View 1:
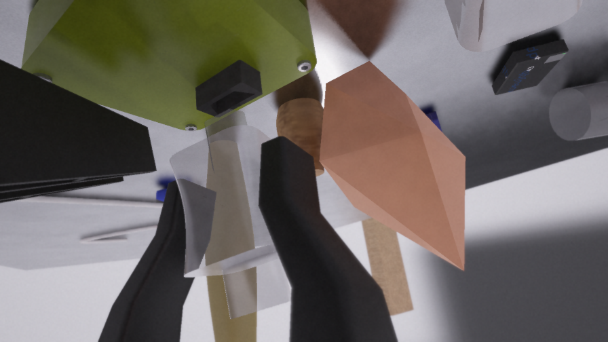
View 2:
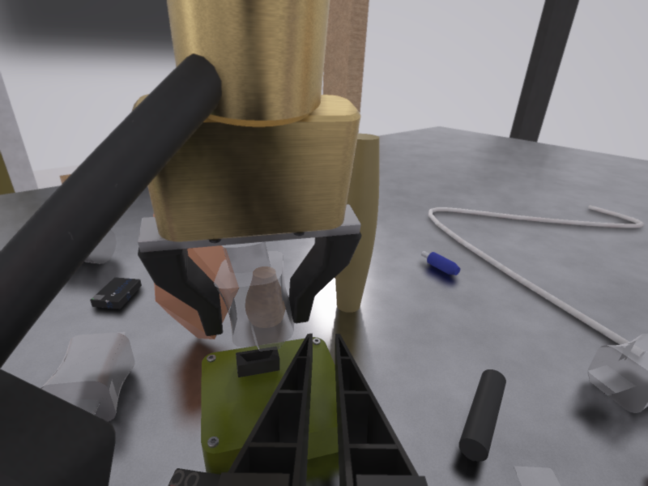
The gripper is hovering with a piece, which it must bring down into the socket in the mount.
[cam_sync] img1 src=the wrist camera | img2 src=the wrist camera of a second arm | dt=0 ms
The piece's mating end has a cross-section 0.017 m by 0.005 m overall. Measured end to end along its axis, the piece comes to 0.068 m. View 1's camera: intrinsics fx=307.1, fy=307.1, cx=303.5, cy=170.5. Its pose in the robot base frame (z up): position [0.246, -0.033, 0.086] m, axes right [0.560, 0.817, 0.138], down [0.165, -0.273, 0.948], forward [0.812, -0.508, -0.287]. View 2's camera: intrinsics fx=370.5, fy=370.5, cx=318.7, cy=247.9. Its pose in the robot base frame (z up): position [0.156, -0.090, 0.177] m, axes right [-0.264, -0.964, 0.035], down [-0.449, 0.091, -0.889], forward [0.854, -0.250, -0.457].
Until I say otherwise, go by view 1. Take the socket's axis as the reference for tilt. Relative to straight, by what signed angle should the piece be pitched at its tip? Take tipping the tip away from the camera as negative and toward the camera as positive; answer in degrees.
+7°
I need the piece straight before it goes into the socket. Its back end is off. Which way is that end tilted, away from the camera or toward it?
Toward the camera.
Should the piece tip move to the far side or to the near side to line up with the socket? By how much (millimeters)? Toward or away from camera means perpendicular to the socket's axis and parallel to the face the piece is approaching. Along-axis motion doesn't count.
7.4 mm to the near side
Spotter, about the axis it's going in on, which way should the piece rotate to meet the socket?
Counterclockwise
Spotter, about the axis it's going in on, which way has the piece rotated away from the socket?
Clockwise
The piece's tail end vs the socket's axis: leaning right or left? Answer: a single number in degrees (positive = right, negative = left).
7
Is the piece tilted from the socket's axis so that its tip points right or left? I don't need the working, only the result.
Left
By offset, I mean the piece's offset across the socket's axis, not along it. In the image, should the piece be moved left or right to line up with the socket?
Right
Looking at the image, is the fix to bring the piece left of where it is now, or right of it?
The fix is to bring it right.
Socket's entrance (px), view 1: (228,101)
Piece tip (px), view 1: (220,117)
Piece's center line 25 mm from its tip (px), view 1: (233,178)
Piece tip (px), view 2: (270,346)
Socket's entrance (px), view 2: (257,355)
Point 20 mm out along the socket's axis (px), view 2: (256,327)
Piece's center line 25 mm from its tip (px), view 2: (261,312)
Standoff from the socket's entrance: 2.4 mm
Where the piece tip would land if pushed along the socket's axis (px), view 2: (270,350)
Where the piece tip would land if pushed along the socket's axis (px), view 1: (220,112)
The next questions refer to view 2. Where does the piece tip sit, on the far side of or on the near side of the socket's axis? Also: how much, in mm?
3.6 mm to the far side
